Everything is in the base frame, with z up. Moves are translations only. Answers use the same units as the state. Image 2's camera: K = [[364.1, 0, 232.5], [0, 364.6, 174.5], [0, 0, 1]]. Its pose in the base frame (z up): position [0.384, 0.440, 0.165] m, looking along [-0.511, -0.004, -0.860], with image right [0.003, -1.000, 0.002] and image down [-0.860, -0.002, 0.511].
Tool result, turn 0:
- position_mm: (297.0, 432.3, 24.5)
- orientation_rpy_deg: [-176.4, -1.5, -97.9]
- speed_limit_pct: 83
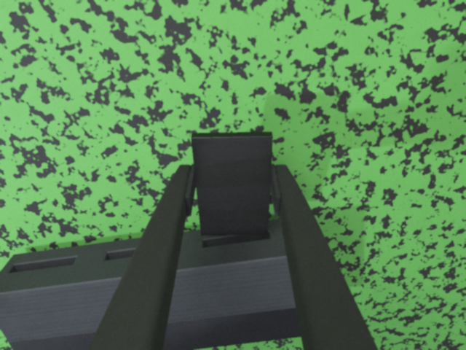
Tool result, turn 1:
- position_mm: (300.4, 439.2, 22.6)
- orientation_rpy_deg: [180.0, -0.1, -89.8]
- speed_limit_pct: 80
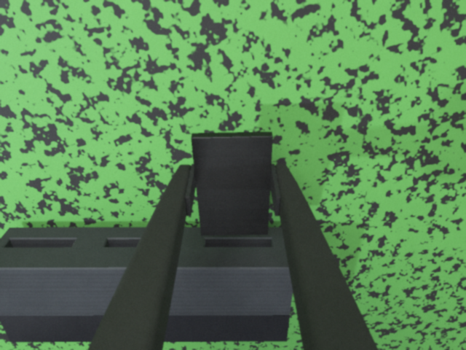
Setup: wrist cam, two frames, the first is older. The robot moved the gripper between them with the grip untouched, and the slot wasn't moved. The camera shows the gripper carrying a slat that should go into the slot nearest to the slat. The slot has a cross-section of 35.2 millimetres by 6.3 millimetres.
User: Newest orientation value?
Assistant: [180.0, -0.1, -89.8]

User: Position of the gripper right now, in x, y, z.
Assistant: (300.4, 439.2, 22.6)

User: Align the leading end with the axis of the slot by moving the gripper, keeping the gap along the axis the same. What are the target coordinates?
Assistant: (300.4, 437.1, 17.2)

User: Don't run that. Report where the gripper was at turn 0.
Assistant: (297.0, 432.3, 24.5)
